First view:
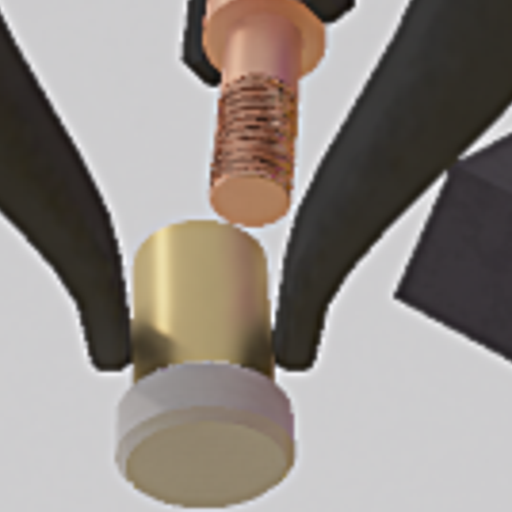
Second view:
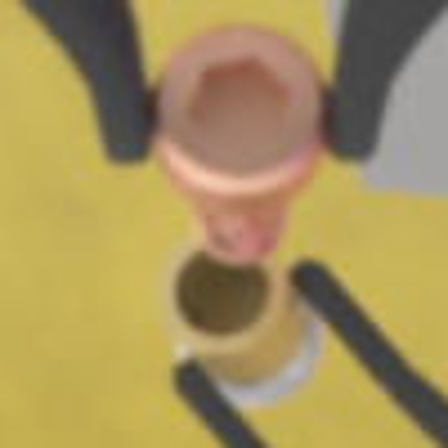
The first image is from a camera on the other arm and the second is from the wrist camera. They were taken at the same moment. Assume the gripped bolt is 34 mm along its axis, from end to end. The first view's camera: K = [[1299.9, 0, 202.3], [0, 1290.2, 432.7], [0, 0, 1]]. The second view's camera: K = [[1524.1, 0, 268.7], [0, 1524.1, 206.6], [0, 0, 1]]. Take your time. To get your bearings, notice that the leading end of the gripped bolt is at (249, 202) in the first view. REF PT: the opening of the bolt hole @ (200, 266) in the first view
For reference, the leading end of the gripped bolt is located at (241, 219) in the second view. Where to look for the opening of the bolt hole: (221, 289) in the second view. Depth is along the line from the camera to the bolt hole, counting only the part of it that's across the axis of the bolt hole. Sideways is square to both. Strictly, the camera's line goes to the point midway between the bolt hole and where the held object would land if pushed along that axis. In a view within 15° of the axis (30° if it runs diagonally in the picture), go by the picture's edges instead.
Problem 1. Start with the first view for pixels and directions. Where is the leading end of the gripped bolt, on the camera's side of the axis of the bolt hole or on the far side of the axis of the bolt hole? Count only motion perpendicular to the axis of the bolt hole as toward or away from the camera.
Far side
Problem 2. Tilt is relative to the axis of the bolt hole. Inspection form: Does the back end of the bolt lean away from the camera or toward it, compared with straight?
The back end leans 4° toward the camera.
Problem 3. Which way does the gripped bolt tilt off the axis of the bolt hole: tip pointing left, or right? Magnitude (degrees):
Left, 7°
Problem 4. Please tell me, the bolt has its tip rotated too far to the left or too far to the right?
Too far to the left.
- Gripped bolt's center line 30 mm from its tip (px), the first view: (266, 20)
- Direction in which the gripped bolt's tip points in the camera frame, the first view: [-0.09, 0.86, -0.50]
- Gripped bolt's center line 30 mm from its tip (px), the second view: (240, 118)
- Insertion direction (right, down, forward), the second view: [0.12, 0.29, 0.95]
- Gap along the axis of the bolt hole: 11.0 mm
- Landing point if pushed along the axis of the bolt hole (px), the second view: (254, 247)
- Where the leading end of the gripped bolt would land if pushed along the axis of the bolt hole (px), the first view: (253, 273)
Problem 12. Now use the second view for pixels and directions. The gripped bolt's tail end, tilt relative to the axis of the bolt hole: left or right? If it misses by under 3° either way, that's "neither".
Right
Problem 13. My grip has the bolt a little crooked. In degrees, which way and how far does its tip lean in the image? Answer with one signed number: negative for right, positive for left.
7°
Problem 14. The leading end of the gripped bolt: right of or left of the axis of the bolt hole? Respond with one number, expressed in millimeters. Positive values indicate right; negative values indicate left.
5.5
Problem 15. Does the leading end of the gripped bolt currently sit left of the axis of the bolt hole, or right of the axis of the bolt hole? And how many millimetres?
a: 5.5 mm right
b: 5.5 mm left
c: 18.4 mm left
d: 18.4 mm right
a
